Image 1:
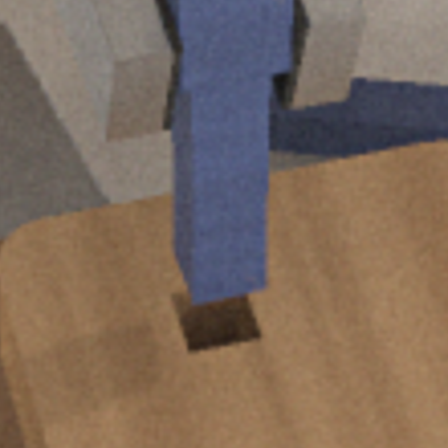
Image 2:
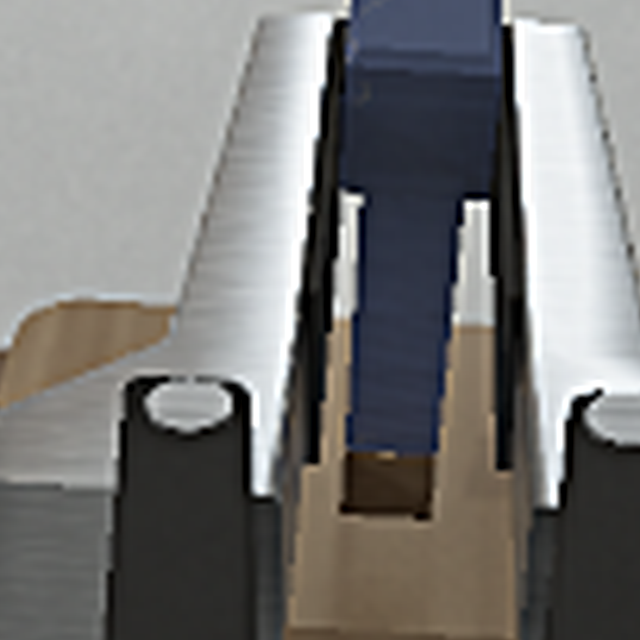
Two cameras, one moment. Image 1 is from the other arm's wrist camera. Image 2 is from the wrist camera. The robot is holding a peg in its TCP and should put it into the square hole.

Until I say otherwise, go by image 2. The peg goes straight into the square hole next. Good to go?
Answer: Not yet. Tilt the peg's rear end 8° away from the camera, pivoting on its tip. Then guide it straight in.
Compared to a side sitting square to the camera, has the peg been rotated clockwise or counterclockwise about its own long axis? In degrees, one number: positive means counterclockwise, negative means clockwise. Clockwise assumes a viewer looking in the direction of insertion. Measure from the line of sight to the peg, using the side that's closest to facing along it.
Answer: 2
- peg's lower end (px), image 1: [219, 272]
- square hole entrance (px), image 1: [215, 316]
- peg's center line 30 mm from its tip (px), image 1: [219, 54]
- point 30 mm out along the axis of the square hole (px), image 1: [230, 137]
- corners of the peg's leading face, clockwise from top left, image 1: [173, 254], [244, 239], [265, 290], [193, 305]
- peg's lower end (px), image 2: [392, 418]
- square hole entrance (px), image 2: [388, 485]
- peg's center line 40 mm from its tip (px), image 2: [422, 55]
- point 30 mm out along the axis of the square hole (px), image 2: [407, 205]
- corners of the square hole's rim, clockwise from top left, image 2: [344, 451], [435, 456], [433, 520], [339, 514]
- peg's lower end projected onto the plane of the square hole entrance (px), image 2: [387, 485]
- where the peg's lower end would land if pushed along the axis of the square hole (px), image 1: [215, 315]
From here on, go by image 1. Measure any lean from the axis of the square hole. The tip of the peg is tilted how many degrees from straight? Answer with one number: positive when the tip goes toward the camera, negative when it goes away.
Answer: +7°
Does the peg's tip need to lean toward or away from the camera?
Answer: It needs to lean away from the camera.
